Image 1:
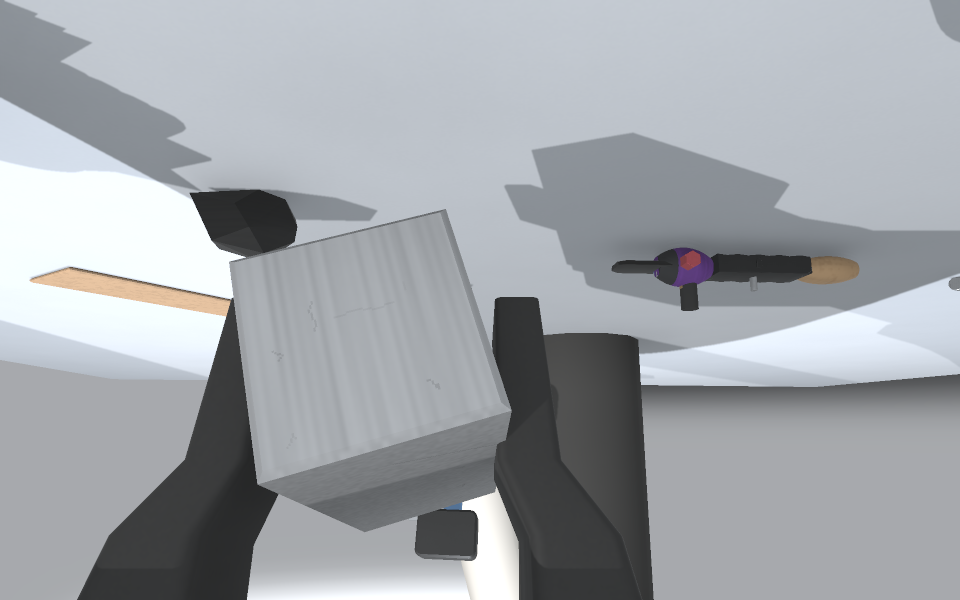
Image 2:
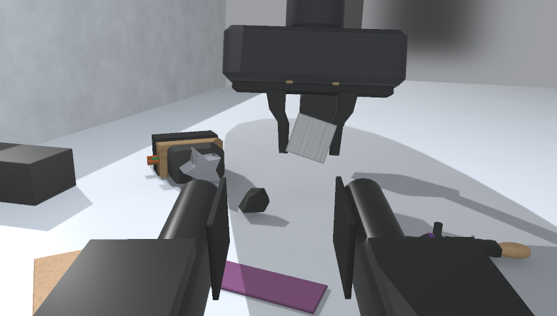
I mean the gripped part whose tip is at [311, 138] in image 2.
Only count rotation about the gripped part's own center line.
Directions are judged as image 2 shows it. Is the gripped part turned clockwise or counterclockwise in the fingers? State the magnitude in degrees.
16.4 degrees clockwise
